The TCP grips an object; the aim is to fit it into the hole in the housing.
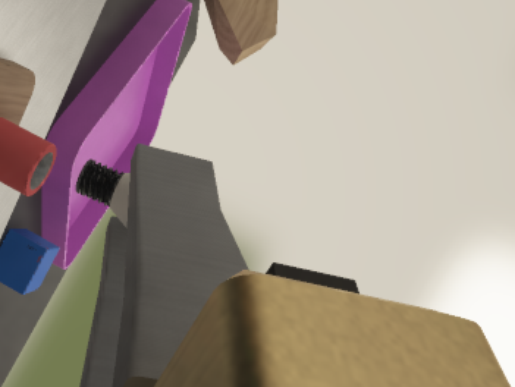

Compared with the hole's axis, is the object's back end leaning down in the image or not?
No
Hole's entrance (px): [41, 171]
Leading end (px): [83, 175]
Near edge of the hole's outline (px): [35, 168]
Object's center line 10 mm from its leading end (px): [112, 188]
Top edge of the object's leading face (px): [91, 158]
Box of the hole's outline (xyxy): [30, 152, 53, 189]
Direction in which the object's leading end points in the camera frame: [-0.91, -0.40, 0.14]
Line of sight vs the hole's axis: 72.5 deg
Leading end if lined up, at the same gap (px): [74, 188]
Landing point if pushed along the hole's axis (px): [51, 158]
